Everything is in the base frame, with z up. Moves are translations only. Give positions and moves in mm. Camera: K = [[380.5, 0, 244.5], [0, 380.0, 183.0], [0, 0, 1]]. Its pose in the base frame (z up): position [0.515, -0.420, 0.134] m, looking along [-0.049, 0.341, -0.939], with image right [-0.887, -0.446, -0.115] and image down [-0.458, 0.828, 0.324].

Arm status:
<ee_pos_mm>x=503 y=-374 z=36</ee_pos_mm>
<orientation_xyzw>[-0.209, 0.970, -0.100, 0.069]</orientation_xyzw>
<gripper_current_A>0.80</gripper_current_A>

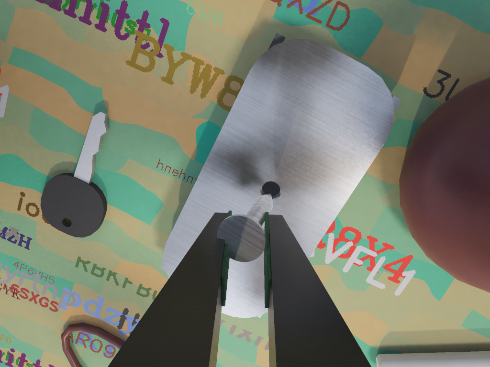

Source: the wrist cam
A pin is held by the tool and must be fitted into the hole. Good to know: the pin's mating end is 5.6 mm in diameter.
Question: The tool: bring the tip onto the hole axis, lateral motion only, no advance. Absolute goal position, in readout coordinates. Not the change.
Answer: x=503 y=-374 z=36
